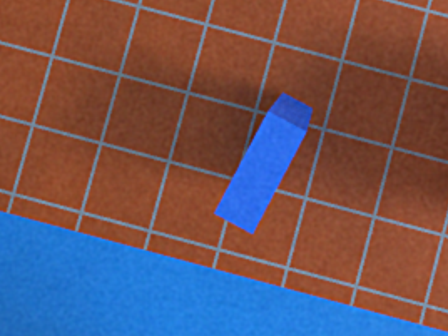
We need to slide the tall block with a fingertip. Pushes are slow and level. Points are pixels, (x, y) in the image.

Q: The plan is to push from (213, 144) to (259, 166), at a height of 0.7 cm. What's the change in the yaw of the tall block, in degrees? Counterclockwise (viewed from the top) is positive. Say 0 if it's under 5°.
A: 28
